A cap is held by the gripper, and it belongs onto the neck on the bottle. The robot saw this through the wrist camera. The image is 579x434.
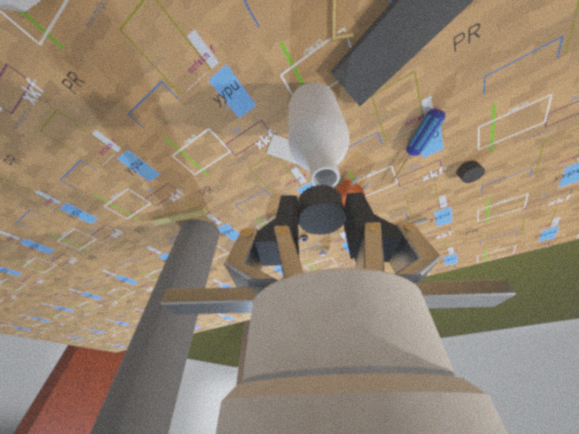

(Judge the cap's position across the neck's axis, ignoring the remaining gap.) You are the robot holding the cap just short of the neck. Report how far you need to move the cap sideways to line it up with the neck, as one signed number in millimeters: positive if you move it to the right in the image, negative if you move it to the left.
+5.7 mm
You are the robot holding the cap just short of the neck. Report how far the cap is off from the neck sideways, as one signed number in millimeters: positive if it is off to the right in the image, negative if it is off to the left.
-5.7 mm
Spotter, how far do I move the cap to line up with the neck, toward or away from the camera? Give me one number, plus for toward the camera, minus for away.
-3.1 mm
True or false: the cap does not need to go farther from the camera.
False
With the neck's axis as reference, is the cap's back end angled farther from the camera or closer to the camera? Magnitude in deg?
Farther, 0.1 degrees
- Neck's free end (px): (325, 178)
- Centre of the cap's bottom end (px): (319, 201)
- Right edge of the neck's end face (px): (339, 176)
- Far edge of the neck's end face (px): (326, 189)
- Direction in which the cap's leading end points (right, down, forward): [-0.01, -0.73, 0.68]
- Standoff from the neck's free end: 23.9 mm
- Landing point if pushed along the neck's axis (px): (316, 176)
